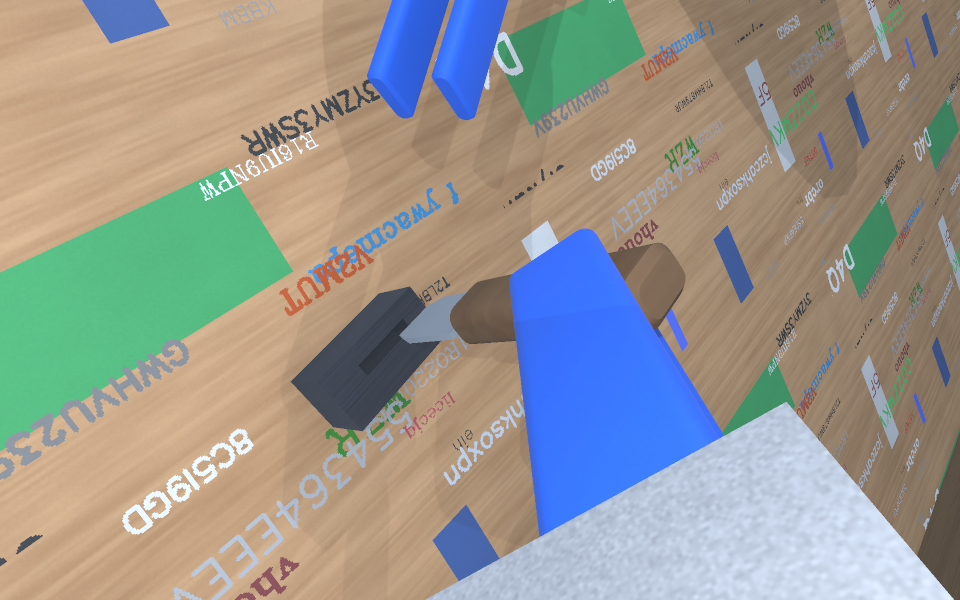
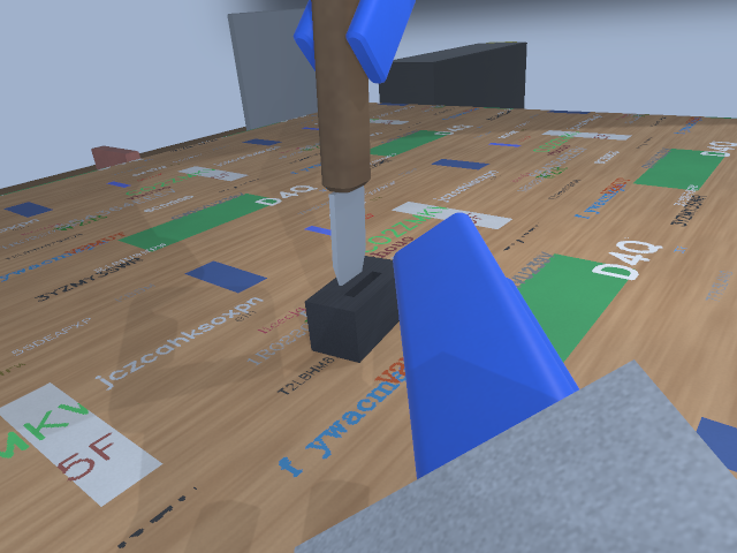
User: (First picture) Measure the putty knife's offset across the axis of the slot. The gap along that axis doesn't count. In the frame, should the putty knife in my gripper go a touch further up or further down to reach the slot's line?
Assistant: down
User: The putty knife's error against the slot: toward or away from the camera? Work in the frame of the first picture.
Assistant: Away
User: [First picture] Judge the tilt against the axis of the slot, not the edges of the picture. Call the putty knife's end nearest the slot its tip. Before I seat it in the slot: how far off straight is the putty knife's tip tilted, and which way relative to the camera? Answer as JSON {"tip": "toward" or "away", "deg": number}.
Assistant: {"tip": "away", "deg": 3}
